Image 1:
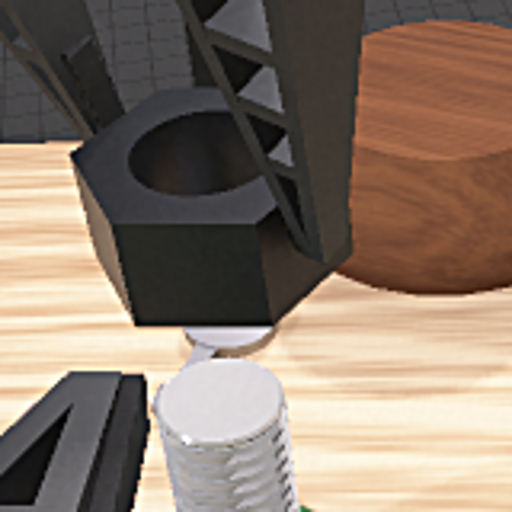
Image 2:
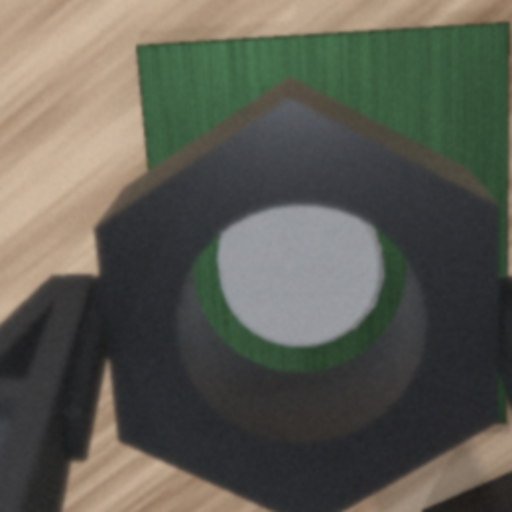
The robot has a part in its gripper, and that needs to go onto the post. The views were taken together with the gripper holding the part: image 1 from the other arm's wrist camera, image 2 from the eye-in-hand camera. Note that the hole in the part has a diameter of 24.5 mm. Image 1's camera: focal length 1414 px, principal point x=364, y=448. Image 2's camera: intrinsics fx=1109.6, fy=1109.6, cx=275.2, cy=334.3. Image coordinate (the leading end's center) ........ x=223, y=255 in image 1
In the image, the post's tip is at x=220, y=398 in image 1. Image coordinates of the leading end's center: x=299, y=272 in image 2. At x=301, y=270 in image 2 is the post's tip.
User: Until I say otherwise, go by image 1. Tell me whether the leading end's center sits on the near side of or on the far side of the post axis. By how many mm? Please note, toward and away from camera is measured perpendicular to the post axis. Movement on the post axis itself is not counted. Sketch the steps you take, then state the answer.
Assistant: Image 1: leading end at x=223, y=255, post at x=220, y=398
Image 2: leading end at x=299, y=272, post at x=301, y=270
Let g be the gap along the axis, d the offset away from image 1's camera, and s the offset to the right in image 1
s ≈ 4.4 mm
In image 1 it looks 23.7 mm out along the axis: 0.73 g + 0.68 d - 0.01 s = 23.7
In image 2 it looks 0.2 mm out along the axis: 0.26 g - 0.75 d - 0.61 s = 0.2
Solving: g = 27.3 mm, d = 5.6 mm
Answer: 5.6 mm to the far side
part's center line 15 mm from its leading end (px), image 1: x=209, y=180
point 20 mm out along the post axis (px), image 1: x=205, y=312
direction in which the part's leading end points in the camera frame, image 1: [0.08, 0.71, 0.70]
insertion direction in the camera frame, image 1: [0.05, 0.70, 0.72]
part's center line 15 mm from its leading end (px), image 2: x=300, y=311
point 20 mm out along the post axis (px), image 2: x=308, y=313
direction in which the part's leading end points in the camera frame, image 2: [0.01, -0.32, 0.95]
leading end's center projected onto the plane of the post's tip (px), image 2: x=292, y=221
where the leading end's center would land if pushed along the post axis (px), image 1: x=241, y=373
